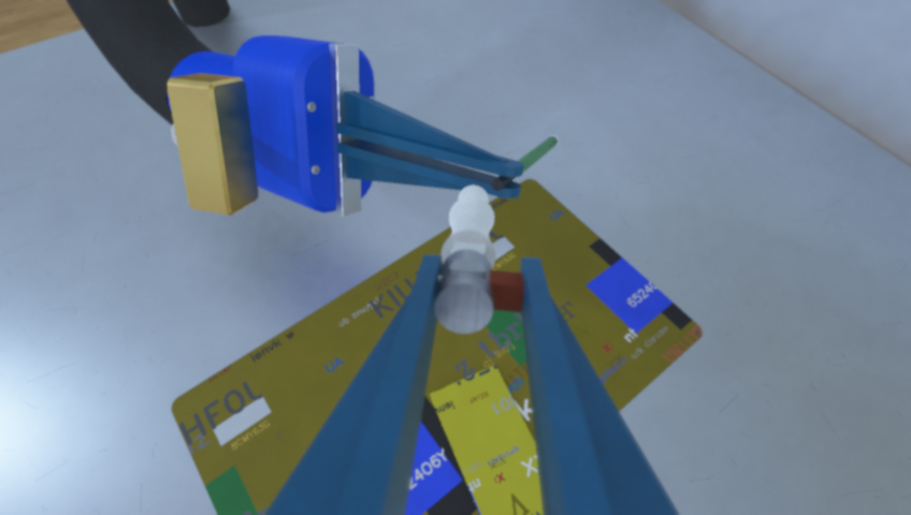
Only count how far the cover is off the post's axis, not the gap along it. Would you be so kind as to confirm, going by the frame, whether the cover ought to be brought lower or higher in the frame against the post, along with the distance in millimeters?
Lower, 0.9 mm

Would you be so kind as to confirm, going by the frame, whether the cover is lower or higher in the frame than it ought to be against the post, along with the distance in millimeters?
Higher, 0.9 mm

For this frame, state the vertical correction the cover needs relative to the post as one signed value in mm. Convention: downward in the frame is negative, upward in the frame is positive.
-0.9 mm

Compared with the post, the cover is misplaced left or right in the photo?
Left

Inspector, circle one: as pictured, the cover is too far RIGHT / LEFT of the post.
Left

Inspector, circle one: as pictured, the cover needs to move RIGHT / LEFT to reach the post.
Right

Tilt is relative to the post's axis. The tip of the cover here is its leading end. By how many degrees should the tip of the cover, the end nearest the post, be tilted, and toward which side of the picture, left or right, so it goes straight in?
20° to the right

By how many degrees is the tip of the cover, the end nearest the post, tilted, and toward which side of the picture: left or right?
20° to the left
